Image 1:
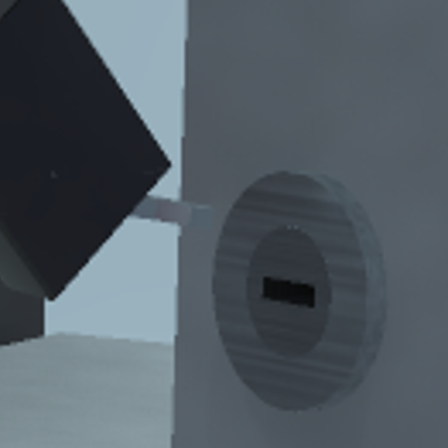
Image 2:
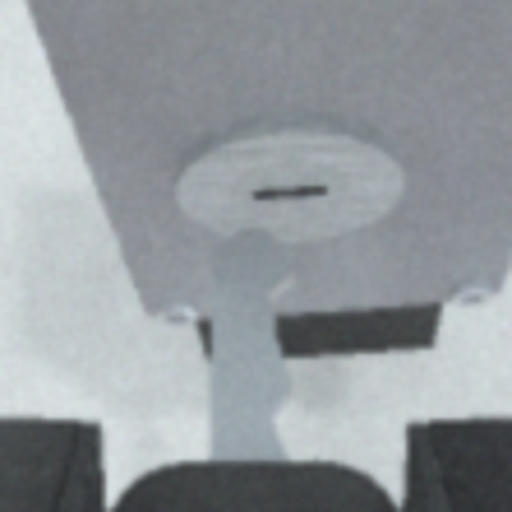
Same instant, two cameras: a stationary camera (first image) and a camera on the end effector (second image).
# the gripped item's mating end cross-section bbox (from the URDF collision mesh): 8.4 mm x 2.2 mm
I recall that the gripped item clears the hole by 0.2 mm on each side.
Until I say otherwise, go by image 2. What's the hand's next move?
Swing the gripped item's tail end 9° away from the camera, pivoting on its tip. Turn it 3° counterclockwise, as seen from its tail end. Shift the gripped item 4.2 mm right and 8.1 mm away from the camera. Then push it straight in.
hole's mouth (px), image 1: [288, 292]
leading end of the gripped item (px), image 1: [206, 216]
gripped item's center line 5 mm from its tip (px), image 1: [171, 211]
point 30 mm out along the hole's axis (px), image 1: [76, 306]
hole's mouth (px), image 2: [290, 192]
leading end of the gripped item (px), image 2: [254, 233]
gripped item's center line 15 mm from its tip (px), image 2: [254, 359]
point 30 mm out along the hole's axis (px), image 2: [304, 446]
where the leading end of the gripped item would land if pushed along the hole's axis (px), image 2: [251, 159]
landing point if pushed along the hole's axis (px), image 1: [268, 213]
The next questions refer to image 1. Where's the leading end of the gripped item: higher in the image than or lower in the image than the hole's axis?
higher
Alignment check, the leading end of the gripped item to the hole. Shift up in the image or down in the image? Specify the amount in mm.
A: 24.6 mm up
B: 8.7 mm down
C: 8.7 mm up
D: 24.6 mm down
B
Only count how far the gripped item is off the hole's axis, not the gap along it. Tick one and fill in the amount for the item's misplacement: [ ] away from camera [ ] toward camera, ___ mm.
Away from camera, 2.7 mm
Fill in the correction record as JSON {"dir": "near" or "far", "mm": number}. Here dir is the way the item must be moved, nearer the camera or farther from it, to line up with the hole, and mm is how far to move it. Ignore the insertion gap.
{"dir": "near", "mm": 2.7}
